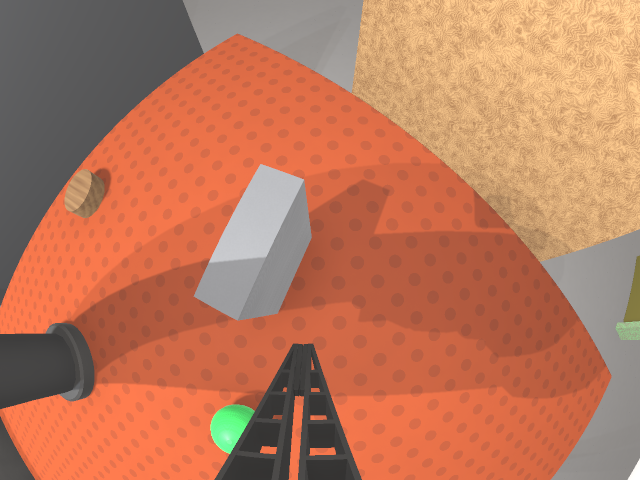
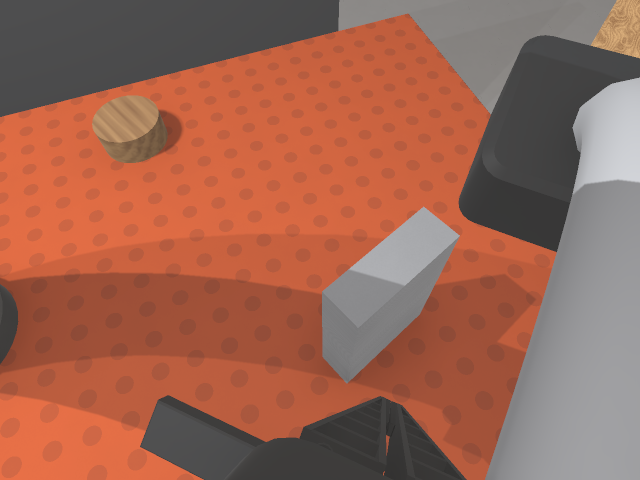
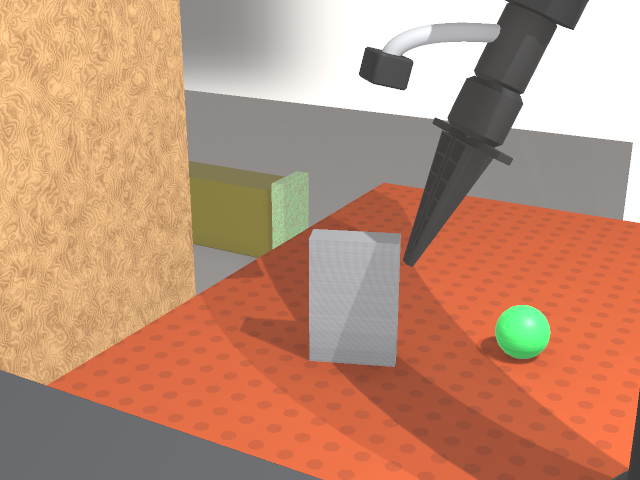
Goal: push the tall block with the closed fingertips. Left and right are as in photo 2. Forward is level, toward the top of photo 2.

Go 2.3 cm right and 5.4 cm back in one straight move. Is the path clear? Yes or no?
Yes
